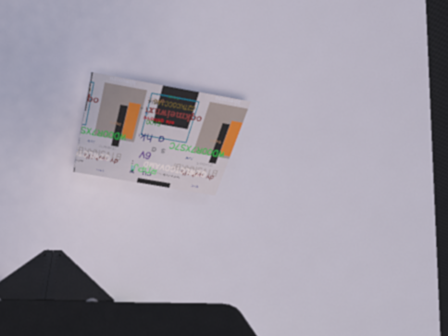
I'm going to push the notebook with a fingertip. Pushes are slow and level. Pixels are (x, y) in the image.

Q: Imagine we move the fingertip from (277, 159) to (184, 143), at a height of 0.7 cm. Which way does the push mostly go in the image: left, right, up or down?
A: left

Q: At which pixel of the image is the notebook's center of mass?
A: (156, 137)

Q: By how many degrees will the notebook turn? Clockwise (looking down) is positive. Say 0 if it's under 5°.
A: 0
